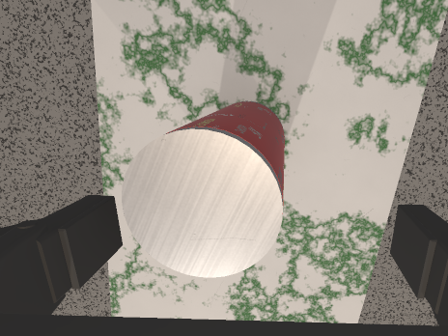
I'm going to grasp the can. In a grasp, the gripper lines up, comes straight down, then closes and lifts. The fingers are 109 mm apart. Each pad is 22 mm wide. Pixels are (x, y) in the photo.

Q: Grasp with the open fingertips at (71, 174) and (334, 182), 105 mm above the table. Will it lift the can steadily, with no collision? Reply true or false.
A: true
